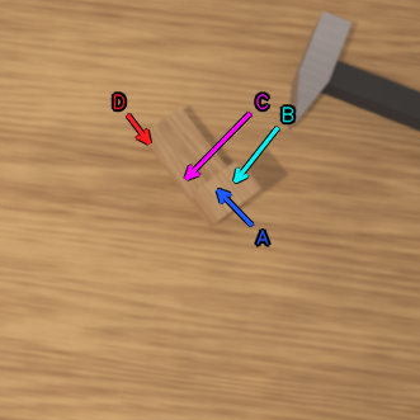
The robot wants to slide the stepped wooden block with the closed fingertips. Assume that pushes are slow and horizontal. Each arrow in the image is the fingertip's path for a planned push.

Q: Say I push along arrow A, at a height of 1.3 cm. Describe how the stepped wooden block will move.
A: It slides along with almost no turn.
